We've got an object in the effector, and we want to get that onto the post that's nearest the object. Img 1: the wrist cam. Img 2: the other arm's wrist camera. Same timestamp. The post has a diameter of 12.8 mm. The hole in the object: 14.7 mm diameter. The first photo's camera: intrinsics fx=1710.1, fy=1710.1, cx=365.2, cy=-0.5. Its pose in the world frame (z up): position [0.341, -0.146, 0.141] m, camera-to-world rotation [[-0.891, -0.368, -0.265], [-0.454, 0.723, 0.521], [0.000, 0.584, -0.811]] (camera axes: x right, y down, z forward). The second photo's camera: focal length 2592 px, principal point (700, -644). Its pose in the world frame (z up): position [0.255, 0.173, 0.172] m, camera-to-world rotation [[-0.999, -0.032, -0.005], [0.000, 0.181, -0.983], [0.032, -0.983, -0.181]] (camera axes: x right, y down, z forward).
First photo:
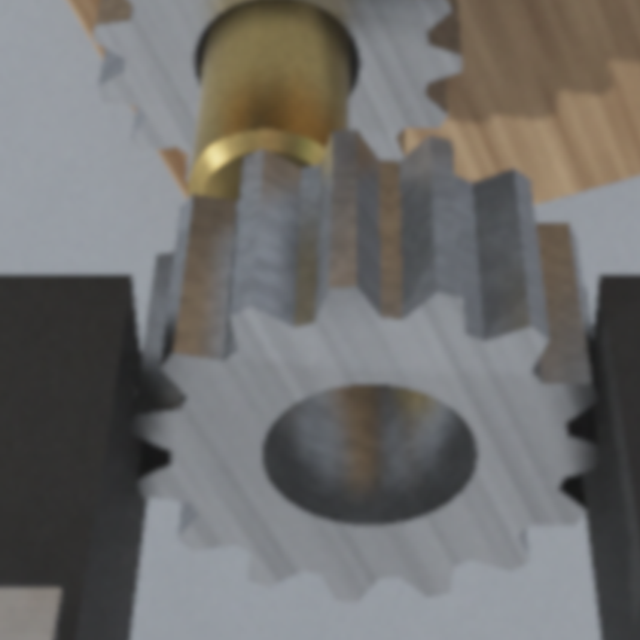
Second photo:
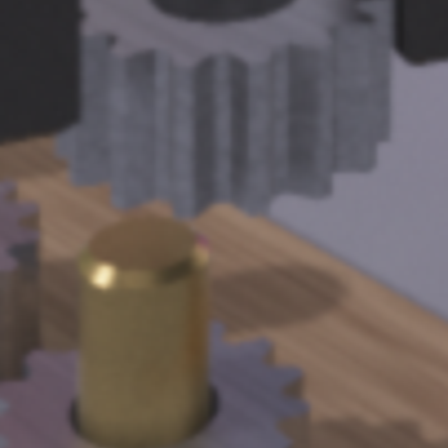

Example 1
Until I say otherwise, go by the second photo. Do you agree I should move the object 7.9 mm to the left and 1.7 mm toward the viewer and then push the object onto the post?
Yes. It's already straight, so go ahead.
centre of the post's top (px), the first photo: (267, 200)
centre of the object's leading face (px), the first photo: (369, 294)
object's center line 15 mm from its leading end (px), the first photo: (369, 454)
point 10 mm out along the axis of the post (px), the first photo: (261, 291)
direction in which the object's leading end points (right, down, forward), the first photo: [0.00, -0.58, 0.81]
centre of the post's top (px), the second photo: (143, 243)
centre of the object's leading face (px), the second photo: (225, 136)
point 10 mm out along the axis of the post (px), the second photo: (142, 148)
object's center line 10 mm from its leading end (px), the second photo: (224, 40)
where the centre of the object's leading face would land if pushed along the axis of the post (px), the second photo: (225, 228)
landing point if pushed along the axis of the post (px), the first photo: (369, 205)

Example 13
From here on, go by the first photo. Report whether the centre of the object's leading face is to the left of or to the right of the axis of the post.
right

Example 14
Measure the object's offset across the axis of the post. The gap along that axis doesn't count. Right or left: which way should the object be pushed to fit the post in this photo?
It should be pushed to the left.
